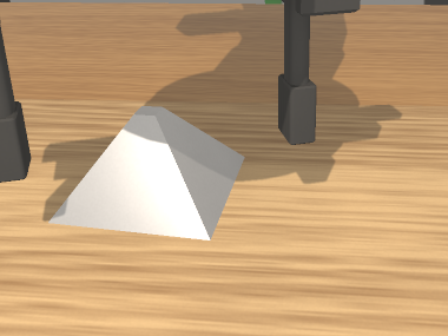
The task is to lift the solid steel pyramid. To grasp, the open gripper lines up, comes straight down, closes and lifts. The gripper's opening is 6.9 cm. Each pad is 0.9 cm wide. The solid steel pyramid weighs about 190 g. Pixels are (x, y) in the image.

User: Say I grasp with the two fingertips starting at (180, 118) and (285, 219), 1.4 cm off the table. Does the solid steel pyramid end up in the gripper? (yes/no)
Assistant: no
